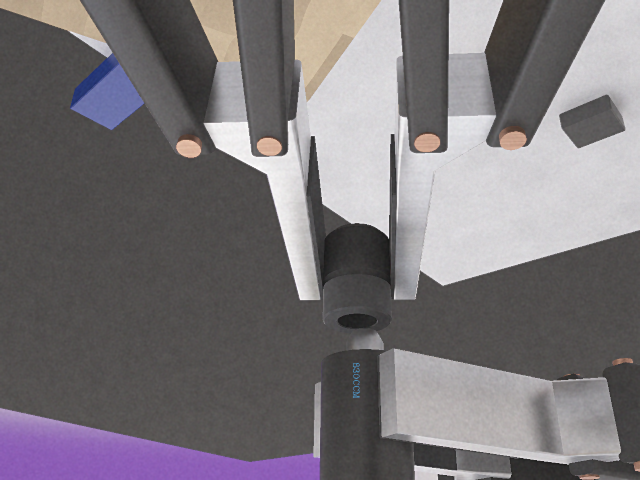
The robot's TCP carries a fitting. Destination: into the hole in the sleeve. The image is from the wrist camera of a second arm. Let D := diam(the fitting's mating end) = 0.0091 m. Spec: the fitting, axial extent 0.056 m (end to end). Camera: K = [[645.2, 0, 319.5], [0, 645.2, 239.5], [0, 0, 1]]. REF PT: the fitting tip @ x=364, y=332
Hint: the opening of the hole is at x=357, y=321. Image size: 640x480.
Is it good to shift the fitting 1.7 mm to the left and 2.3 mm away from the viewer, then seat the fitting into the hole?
Not yet. That move goes the wrong way. Move the fitting 1.7 mm to the left and 2.3 mm toward the viewer. Then guide it straight in.
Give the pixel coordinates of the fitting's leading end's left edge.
x=351, y=332
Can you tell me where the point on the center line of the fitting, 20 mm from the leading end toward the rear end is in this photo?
x=365, y=415
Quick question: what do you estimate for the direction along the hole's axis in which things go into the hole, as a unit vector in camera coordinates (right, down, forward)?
[0.02, -0.87, 0.49]
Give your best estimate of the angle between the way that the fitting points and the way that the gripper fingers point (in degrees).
90
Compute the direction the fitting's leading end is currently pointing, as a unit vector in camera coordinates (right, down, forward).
[0.02, -0.88, 0.48]
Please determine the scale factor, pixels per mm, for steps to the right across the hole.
4.1
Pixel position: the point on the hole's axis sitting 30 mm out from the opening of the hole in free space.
x=358, y=448
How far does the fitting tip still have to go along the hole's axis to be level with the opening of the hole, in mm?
2.0 mm
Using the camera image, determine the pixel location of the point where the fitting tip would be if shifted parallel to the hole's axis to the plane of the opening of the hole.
x=364, y=325
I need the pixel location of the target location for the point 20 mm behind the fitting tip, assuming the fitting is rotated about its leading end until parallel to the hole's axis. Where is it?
x=365, y=415
